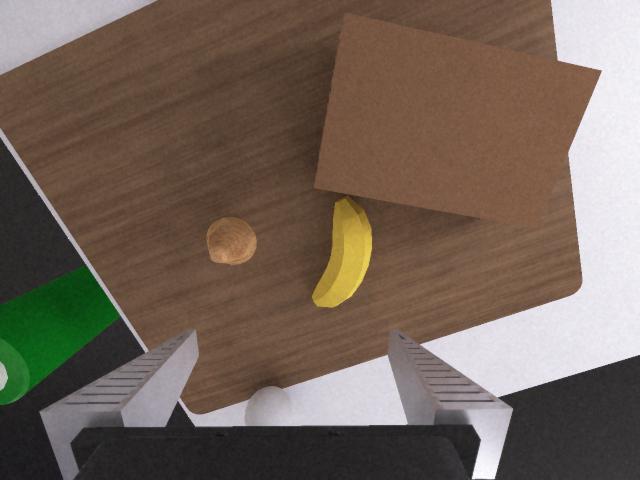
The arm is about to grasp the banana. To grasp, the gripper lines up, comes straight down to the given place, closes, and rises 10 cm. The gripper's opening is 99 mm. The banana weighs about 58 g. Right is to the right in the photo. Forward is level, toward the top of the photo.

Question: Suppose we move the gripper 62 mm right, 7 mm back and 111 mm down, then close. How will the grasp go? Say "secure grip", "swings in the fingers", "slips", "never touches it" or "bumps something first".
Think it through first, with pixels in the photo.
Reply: Open fingertips: (316, 270) and (424, 270)
Their height above the table: 8 mm
Way in: clear.
The fingers overlap it by 22 mm from their tips.
Width at the pads: 34 mm
Once gripped, the pads press on it head-on.
Weight: about 58 g
Center of mass: (345, 259), 14 mm horizontally from the middle of where it's gripped
The pads can hold that.
Answer: secure grip

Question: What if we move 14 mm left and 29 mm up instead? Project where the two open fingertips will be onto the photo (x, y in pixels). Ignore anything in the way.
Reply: (135, 388) and (374, 387)

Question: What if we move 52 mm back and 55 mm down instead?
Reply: (235, 354) and (365, 353)

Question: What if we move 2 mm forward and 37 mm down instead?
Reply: (220, 302) and (374, 302)

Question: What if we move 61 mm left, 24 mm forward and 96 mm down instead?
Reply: (166, 243) and (288, 243)
